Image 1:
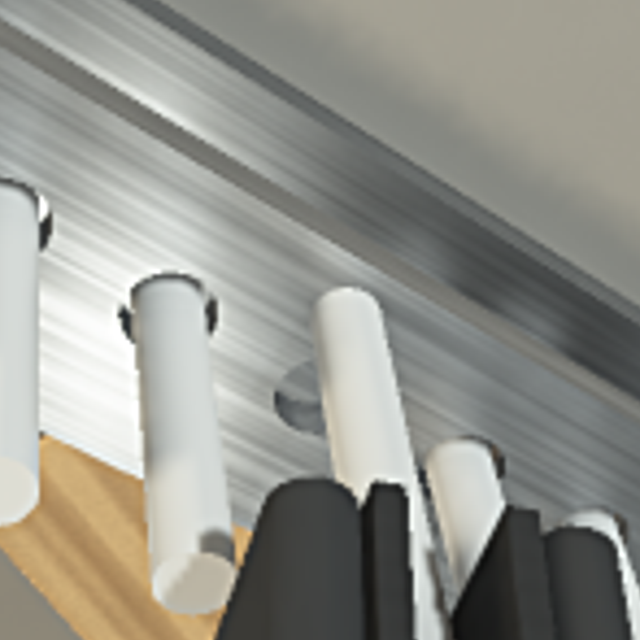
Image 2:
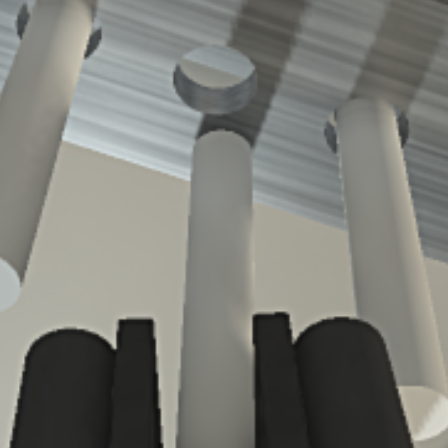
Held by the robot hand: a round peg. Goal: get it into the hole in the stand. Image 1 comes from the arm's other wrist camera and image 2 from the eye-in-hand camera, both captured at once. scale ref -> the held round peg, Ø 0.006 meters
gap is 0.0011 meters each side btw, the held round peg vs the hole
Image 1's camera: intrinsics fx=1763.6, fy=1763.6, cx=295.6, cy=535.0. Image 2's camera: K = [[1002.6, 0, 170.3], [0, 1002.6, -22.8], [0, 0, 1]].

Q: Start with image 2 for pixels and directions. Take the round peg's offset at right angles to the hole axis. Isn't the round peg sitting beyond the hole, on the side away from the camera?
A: Yes
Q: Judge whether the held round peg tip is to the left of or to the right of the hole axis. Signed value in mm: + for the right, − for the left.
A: 1.0
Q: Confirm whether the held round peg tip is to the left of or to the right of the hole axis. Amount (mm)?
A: right, 1.0 mm
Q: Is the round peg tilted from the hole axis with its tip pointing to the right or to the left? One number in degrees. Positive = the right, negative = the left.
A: -1
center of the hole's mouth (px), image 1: (321, 397)
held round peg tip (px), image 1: (344, 318)
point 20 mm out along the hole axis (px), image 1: (352, 554)
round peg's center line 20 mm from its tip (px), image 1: (374, 472)
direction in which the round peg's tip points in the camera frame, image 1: [-0.09, -0.66, 0.75]
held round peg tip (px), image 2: (221, 153)
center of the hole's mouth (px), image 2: (215, 80)
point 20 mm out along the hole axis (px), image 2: (206, 226)
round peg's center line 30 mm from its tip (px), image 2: (217, 414)
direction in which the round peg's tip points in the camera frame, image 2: [0.06, -0.49, 0.87]
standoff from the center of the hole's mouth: 0.5 mm
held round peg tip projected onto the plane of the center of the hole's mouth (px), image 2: (222, 150)
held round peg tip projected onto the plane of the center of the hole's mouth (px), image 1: (343, 315)
